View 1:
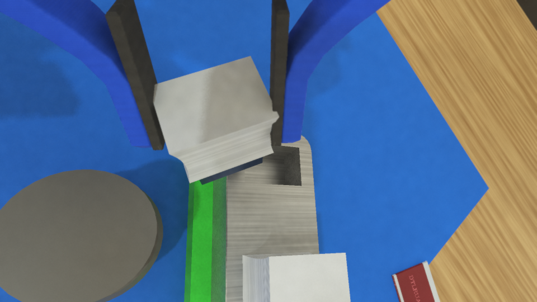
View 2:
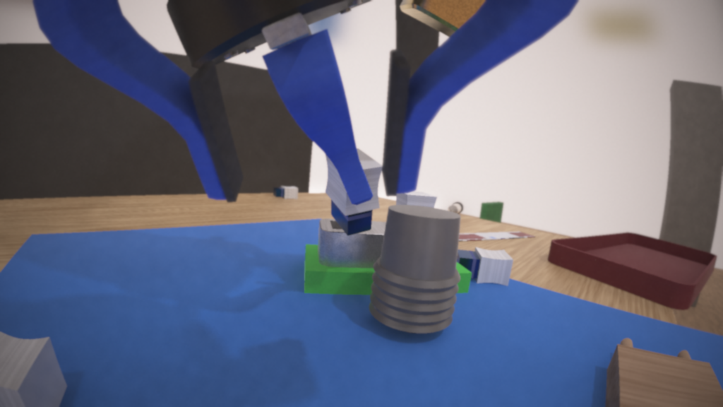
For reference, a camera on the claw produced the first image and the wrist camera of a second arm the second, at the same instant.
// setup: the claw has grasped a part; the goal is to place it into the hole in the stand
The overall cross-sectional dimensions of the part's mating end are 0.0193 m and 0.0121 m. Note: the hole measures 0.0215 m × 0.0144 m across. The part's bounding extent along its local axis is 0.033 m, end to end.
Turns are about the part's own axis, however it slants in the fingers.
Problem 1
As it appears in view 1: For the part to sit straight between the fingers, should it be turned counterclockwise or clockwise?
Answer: clockwise
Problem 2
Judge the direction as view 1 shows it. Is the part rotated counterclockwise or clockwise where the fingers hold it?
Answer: counterclockwise
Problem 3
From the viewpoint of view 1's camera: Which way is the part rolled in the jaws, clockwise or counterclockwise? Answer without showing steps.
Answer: counterclockwise
